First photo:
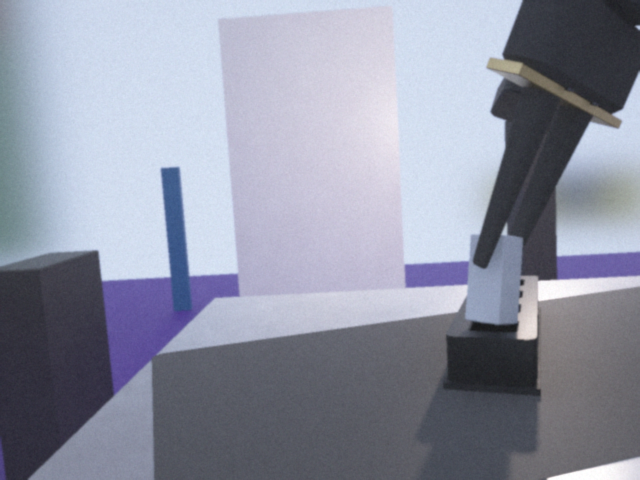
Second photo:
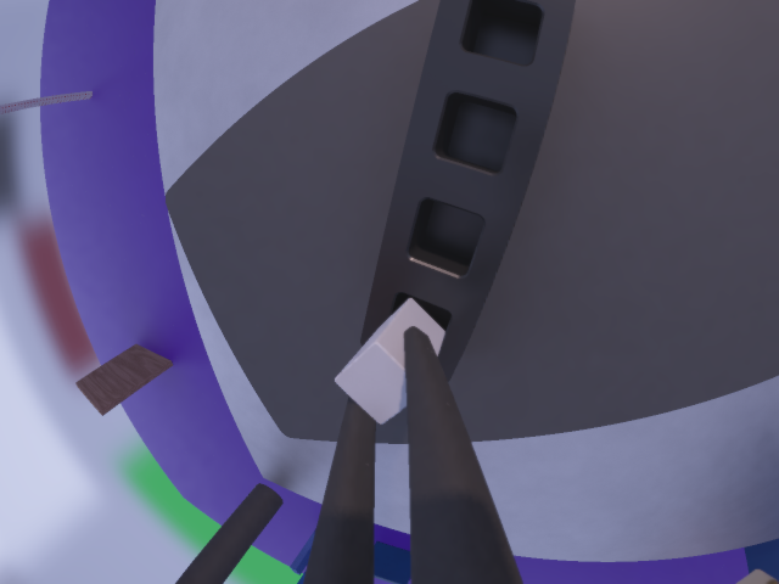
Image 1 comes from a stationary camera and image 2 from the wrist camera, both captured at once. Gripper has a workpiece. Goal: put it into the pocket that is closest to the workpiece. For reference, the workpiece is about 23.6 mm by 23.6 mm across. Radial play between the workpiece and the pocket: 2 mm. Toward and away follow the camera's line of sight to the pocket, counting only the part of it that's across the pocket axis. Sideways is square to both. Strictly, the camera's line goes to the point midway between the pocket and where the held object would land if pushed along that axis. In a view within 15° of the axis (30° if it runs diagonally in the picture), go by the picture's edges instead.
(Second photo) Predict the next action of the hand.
Swing the workpiece's rear end 11° further from the camera, pivoting on its tip. Turn it 26° anticlockwise, as seen from its rear end. Shift the workpiece 1.8 mm nearer to the camera. Then push it straight in.
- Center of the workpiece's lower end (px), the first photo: [491, 321]
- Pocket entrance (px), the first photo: [493, 325]
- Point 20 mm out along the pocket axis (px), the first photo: [493, 294]
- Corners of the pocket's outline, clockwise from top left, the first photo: [473, 319], [518, 320], [516, 332], [468, 330]
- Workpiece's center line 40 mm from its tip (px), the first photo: [495, 257]
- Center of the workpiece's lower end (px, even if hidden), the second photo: [411, 330]
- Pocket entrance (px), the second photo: [416, 326]
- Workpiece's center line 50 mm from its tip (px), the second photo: [381, 381]
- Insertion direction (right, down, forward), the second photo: [0.38, -0.38, 0.84]
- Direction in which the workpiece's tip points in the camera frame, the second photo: [0.27, -0.24, 0.93]
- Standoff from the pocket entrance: 2.5 mm
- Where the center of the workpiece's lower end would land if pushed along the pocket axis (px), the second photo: [413, 327]
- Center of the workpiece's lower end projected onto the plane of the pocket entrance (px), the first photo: [491, 325]

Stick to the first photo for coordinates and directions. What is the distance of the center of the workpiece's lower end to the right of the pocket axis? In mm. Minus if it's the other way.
-1.5
